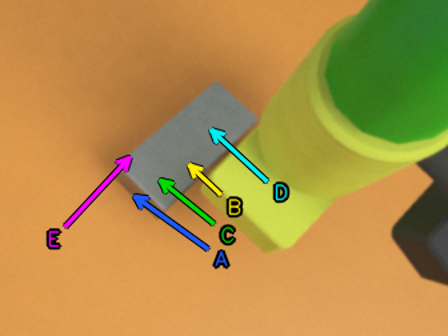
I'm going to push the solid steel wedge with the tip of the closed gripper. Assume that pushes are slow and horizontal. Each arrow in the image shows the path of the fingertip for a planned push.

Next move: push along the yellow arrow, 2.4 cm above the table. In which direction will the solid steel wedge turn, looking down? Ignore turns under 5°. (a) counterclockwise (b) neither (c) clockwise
b
